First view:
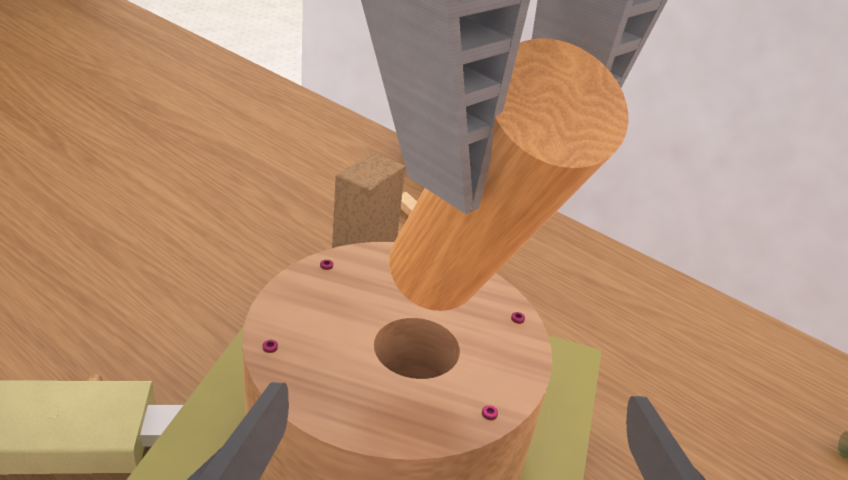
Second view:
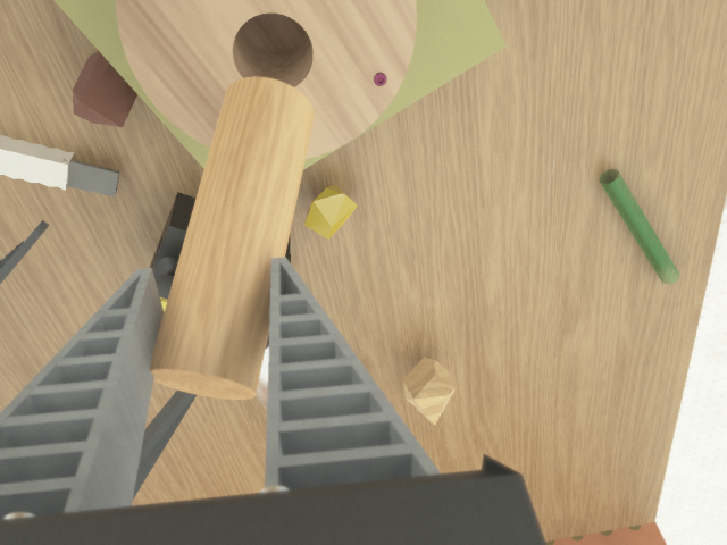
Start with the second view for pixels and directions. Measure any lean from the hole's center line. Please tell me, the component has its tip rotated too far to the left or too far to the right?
Too far to the right.
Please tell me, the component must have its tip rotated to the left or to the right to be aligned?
To the left.
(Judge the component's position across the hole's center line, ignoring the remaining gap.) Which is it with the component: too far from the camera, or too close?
Too far from the camera, 3.5 mm.
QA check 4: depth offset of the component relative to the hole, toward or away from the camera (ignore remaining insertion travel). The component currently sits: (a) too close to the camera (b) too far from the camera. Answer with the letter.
b
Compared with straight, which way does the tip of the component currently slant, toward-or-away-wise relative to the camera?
Toward the camera
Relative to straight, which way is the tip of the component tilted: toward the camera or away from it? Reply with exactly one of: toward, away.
toward
